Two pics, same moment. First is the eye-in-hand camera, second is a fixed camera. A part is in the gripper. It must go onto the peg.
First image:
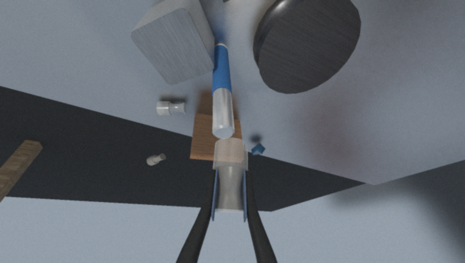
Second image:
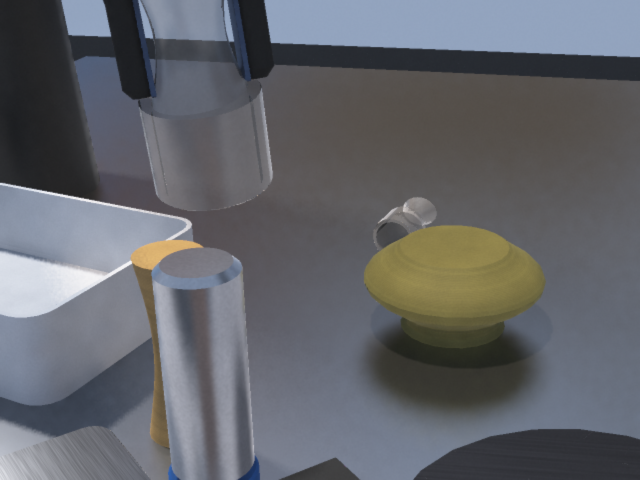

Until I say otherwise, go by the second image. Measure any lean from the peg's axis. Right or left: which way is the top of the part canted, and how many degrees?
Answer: Left, 5 degrees
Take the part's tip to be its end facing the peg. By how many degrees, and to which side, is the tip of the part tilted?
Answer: 5° to the right
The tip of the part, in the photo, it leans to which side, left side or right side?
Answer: right
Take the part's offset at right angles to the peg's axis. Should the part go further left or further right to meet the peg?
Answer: left
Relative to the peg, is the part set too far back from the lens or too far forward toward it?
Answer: Too far back from the lens, 6.0 mm.
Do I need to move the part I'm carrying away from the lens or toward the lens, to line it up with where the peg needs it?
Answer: I need to move it toward the lens.
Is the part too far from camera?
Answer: Yes
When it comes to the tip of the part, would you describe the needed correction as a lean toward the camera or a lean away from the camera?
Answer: Toward
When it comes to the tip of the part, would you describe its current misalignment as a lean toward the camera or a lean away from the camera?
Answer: Away
